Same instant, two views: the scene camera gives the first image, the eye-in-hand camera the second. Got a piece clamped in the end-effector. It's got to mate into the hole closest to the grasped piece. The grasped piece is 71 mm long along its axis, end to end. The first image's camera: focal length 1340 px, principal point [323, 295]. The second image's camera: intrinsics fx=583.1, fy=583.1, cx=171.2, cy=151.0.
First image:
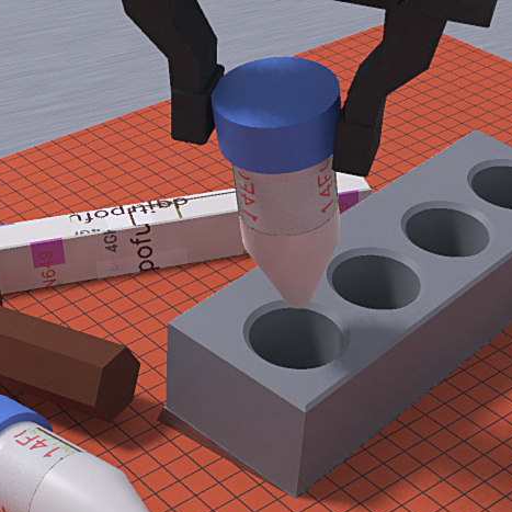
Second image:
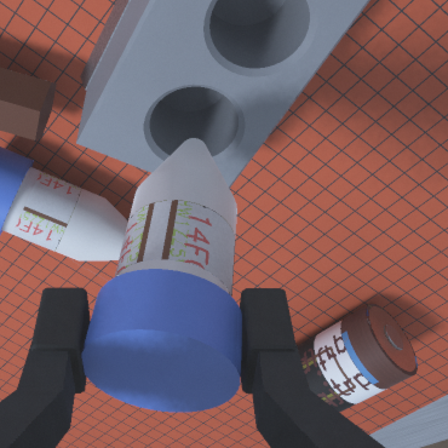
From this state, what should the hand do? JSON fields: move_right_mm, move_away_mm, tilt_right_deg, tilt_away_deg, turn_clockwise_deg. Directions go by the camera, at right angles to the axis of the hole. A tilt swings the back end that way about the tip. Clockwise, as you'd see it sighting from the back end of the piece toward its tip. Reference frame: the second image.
{"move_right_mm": 0.4, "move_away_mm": 1.2, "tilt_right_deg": 9, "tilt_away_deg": -4, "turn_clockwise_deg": 0}
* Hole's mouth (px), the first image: [296, 333]
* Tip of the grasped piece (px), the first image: [298, 300]
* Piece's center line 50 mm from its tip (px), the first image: [283, 158]
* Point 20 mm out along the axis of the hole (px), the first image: [302, 279]
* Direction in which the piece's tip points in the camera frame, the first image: [0.07, 0.75, 0.66]
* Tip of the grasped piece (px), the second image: [194, 146]
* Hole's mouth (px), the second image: [194, 128]
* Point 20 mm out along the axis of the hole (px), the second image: [197, 168]
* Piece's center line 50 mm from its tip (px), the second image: [172, 289]
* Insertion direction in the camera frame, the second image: [-0.02, -0.60, 0.80]
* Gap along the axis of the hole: 11 mm
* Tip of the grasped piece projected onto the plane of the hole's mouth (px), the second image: [192, 125]
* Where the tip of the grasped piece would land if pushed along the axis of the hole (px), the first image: [295, 330]
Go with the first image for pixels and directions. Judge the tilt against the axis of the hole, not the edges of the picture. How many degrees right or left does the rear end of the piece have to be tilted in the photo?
9° right.
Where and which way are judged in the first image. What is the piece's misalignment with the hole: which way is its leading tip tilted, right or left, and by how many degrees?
Right, 9 degrees
